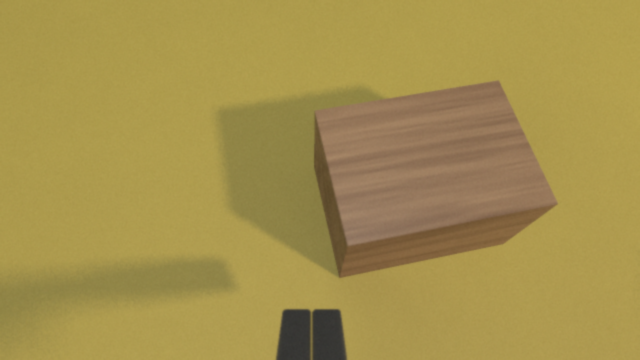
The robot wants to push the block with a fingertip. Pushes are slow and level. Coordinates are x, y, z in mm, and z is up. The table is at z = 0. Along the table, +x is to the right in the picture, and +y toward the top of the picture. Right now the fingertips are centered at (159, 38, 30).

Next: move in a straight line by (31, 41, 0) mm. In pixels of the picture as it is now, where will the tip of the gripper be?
(424, 168)

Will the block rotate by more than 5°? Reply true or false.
true
